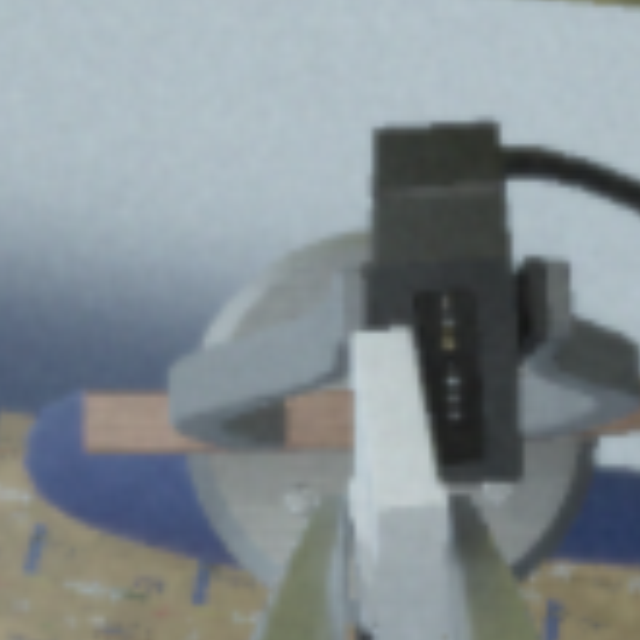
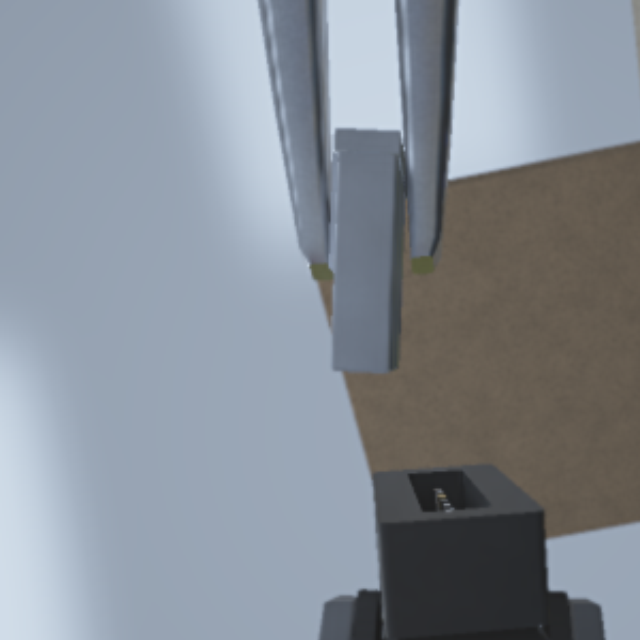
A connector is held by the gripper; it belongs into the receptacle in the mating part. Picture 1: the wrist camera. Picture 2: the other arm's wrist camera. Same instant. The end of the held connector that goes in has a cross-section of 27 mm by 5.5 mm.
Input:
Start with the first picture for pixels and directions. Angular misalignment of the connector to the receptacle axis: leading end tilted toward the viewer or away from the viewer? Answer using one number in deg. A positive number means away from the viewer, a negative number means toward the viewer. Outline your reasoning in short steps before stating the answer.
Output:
Leading end at (382, 425)
20 mm back along its center line: (407, 585)
If it were straight, that would be at (383, 588)
The difference has a component of 1.2 px toward the viewer
At about 6.33 px/mm, that's 1.2 / 6.33 = 0.2 mm
Its rear end leans asin(0.2 / 20) = 1° that way, so its leading end points away from the viewer
=> 1
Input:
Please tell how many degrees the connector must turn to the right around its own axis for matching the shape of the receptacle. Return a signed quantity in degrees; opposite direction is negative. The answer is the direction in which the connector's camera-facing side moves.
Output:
-4
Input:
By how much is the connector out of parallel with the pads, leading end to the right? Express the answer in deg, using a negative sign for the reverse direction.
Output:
-6
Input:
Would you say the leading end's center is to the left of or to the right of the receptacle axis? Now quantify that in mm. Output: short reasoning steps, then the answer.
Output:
Leading end at (382, 425), receptacle at (452, 381)
Gap along the axis ≈ 12.2 mm
Pushed straight in, it lands at (382, 337)
Its miss has a component of 68.6 px to the left
Scale that way ≈ 9.64 px/mm
Offset = 68.6 / 9.64 = 7.1 mm
=> 7.1 mm left
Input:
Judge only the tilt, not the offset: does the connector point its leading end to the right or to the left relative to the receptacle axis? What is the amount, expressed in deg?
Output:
6 degrees left
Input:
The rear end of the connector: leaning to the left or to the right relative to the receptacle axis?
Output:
Right
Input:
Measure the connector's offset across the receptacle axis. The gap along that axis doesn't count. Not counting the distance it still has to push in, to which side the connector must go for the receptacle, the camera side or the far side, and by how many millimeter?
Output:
To the far side, 7.1 mm.
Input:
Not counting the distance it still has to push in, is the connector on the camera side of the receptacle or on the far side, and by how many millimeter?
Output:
On the camera side, 7.1 mm.
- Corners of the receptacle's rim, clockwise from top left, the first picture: (412, 291), (475, 287), (487, 462), (430, 465)
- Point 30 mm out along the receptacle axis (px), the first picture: (464, 610)
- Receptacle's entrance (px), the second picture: (444, 488)
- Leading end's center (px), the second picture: (368, 370)
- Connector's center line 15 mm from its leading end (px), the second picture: (374, 227)
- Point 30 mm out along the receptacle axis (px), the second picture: (425, 186)
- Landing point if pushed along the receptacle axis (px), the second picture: (376, 483)
